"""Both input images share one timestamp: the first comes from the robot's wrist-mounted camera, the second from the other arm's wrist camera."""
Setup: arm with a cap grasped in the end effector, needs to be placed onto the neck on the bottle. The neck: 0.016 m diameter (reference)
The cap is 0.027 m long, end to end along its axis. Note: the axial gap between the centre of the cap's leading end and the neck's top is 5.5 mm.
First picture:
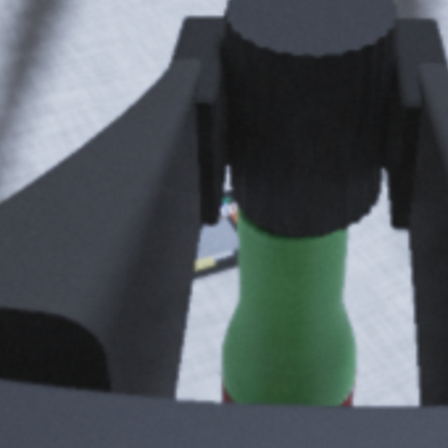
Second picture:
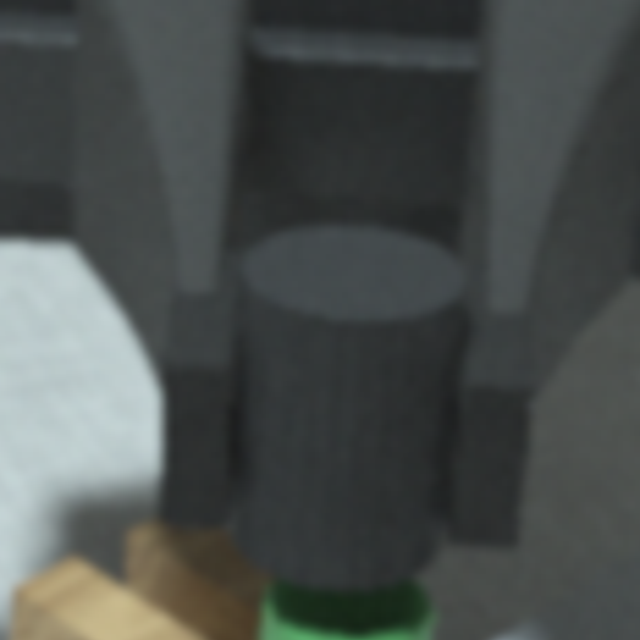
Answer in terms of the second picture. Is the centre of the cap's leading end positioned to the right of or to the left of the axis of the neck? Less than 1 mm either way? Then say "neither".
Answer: Left
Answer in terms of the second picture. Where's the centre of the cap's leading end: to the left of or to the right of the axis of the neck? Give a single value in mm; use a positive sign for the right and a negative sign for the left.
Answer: -1.6
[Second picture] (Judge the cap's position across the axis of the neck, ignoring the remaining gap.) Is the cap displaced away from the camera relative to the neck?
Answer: Yes
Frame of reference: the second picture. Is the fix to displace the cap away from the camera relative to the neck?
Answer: No
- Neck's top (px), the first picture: (294, 201)
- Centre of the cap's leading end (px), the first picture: (305, 183)
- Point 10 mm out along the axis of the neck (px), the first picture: (295, 145)
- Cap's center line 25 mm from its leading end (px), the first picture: (310, 25)
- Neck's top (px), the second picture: (349, 599)
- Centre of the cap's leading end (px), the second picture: (336, 534)
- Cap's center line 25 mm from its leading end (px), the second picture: (352, 295)
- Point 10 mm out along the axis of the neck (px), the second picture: (355, 510)
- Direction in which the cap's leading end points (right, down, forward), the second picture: [-0.04, 0.88, 0.47]
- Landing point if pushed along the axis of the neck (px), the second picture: (333, 582)
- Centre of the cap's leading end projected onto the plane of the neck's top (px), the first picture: (304, 214)
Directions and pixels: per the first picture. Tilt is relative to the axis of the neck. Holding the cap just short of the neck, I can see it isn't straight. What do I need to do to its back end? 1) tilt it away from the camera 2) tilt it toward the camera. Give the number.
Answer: 1
